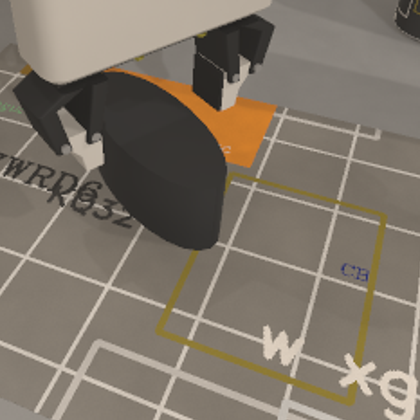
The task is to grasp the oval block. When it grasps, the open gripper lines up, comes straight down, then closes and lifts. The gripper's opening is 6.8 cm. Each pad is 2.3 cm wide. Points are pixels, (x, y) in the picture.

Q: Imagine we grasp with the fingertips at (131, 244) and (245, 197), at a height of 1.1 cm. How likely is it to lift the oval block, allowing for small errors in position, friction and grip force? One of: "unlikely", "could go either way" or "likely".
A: likely
